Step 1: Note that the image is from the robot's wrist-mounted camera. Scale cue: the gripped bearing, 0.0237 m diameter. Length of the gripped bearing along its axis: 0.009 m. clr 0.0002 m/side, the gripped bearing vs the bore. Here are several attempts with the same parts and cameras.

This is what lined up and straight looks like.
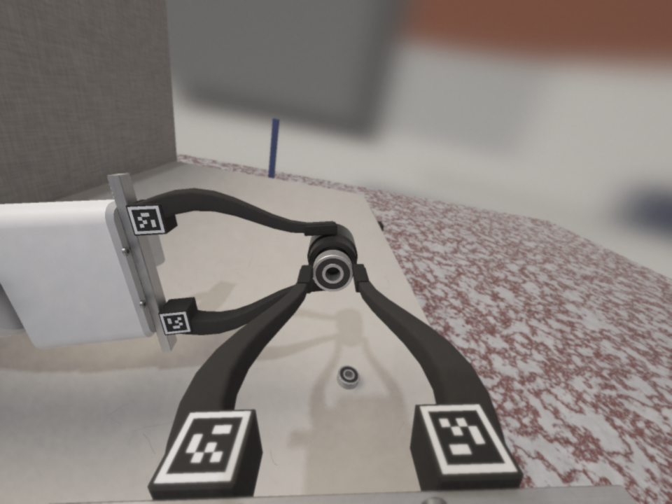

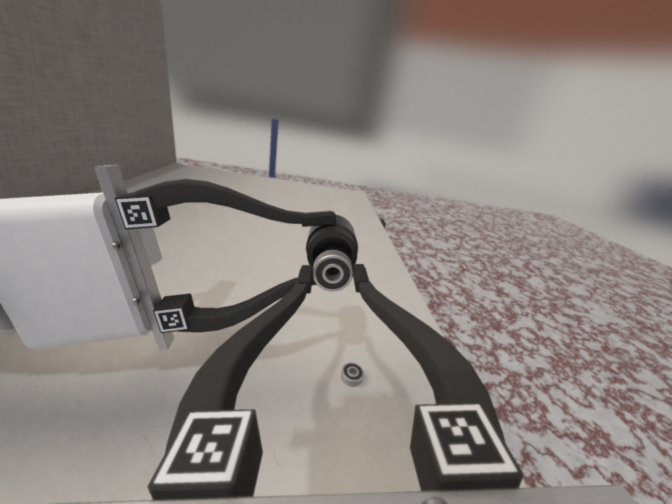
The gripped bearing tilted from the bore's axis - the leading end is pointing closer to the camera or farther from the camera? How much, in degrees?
0.0 deg
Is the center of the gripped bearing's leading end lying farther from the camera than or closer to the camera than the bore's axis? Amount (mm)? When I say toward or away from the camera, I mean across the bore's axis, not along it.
Farther, 7.7 mm
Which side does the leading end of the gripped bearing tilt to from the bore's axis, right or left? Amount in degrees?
0.0 deg

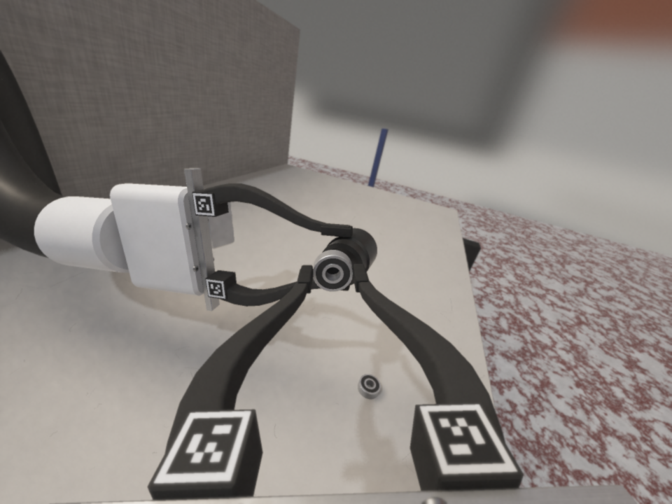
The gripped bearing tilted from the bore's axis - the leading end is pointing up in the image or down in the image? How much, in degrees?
Up, 2.1 deg
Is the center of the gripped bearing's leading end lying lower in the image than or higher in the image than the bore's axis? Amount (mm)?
Higher, 4.0 mm
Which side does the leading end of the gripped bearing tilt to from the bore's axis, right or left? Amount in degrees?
Left, 21.8 deg

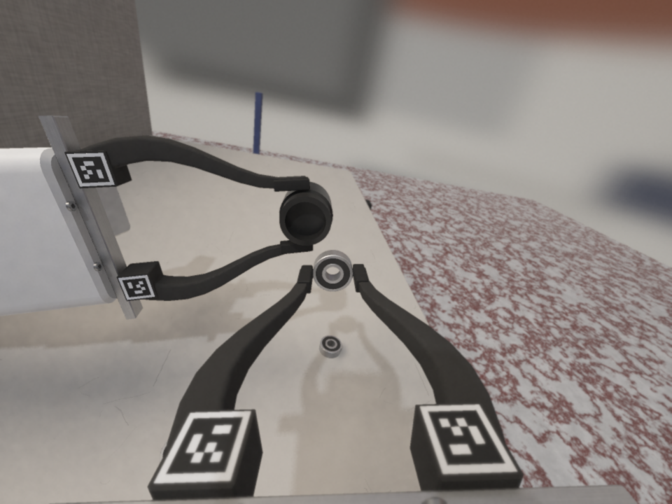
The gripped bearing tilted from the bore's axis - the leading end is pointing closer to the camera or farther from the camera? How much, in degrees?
Farther, 3.8 deg
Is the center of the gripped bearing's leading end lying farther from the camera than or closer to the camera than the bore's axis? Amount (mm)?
Farther, 27.1 mm
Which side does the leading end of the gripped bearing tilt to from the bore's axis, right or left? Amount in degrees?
Right, 2.3 deg

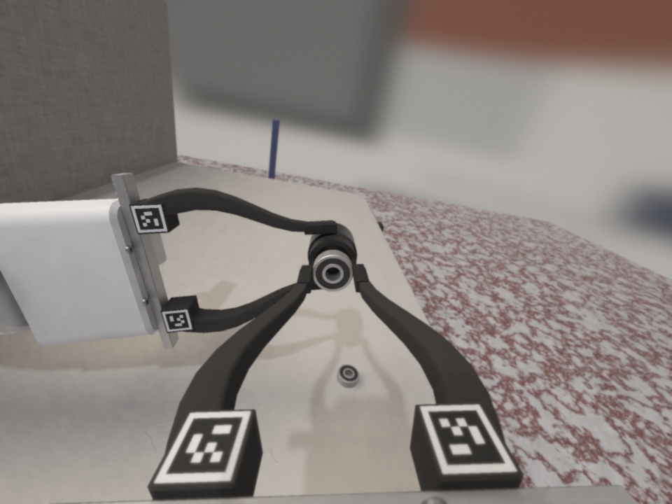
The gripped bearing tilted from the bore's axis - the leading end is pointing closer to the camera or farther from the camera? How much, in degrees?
0.0 deg
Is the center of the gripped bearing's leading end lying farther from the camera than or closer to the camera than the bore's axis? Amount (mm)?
0.0 mm
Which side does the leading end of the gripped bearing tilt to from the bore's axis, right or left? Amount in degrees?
Left, 0.2 deg

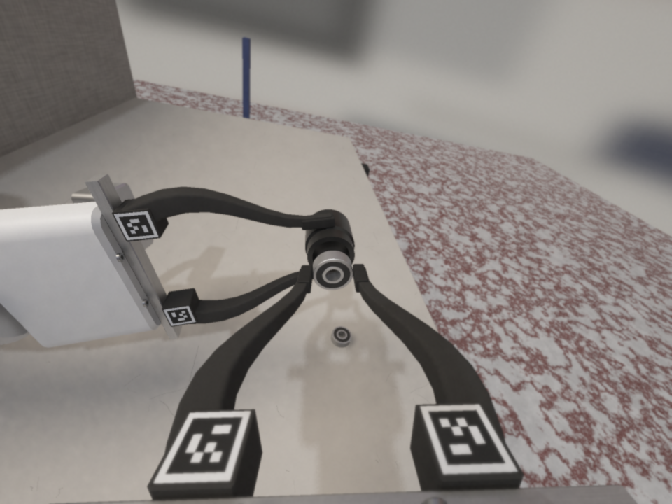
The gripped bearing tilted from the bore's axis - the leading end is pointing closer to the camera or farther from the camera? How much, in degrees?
0.0 deg
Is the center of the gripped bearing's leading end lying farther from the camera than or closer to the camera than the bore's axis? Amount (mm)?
Closer, 0.2 mm
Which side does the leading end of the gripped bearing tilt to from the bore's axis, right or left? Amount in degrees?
0.0 deg

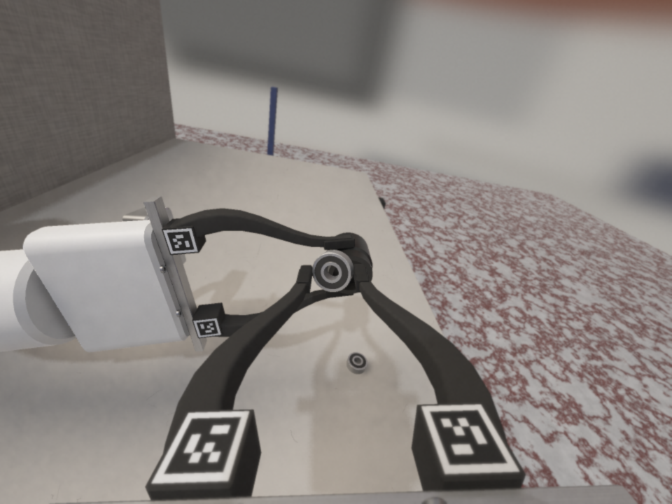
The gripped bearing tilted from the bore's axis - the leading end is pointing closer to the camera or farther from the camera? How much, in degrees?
Farther, 17.0 deg
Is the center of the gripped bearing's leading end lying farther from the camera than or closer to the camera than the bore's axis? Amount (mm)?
Closer, 14.9 mm
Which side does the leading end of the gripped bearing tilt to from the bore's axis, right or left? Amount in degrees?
Right, 12.4 deg

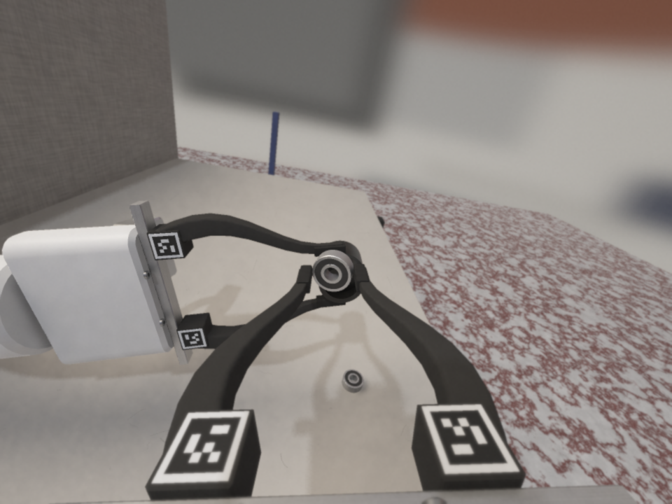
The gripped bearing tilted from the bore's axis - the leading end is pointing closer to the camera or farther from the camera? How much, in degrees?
0.0 deg
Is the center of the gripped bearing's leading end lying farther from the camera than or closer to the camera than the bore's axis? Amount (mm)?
Closer, 16.0 mm
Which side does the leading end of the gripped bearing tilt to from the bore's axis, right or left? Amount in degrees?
Right, 13.8 deg
